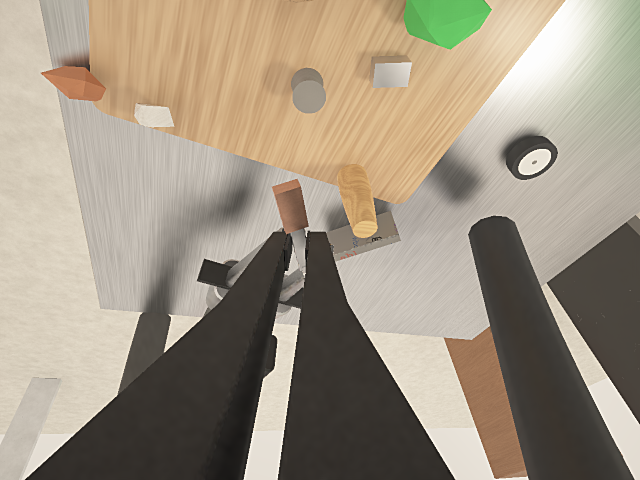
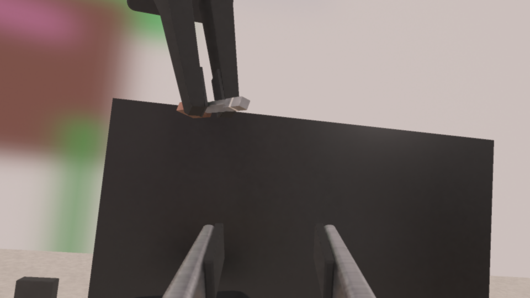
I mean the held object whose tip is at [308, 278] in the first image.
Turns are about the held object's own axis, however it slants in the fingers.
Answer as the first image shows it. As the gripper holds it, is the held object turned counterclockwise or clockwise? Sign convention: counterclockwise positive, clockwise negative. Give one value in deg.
20

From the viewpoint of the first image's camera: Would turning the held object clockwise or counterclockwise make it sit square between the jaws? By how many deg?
20° clockwise

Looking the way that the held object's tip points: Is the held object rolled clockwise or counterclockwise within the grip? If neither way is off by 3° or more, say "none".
Counterclockwise
